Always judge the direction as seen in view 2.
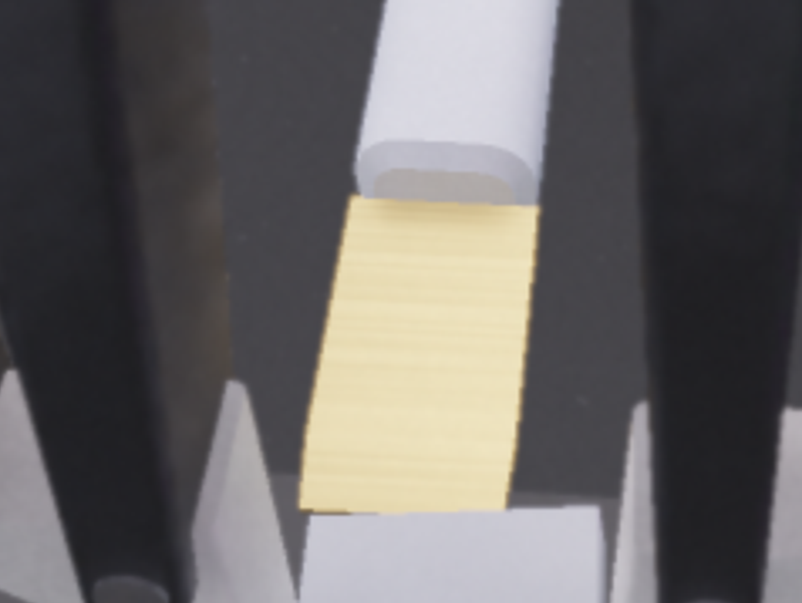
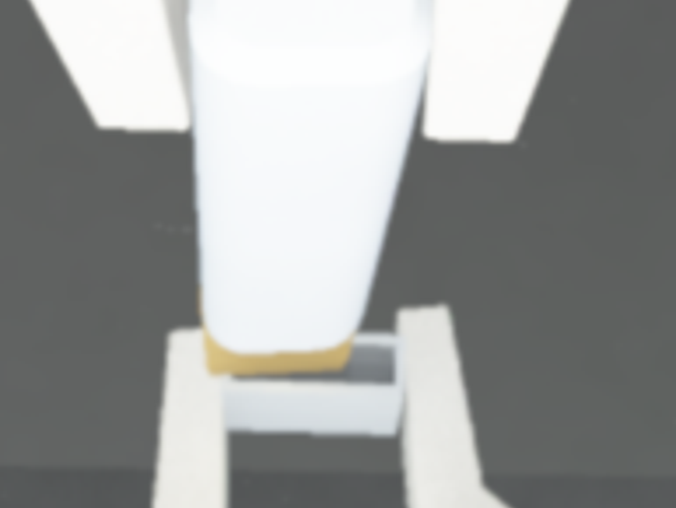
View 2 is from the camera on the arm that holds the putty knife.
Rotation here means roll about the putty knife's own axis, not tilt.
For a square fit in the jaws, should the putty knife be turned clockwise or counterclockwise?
clockwise
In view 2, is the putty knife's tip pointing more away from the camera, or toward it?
away
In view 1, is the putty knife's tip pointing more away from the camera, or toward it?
toward
